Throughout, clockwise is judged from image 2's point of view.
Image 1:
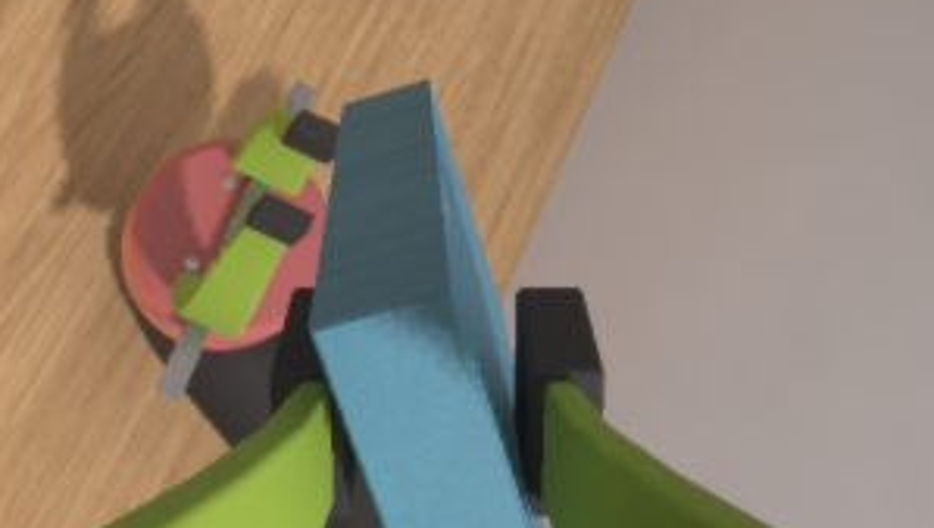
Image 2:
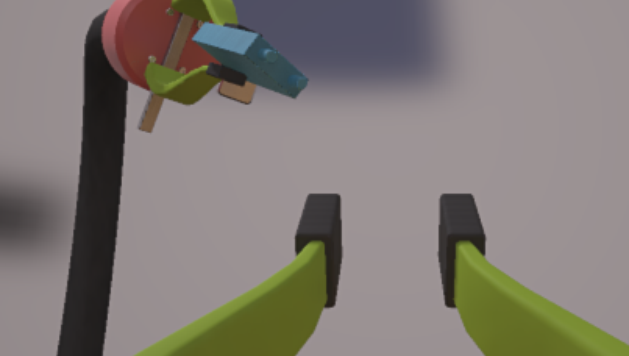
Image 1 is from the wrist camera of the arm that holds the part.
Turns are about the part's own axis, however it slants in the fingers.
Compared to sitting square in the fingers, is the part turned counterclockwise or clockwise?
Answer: clockwise
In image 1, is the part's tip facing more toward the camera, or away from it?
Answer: away
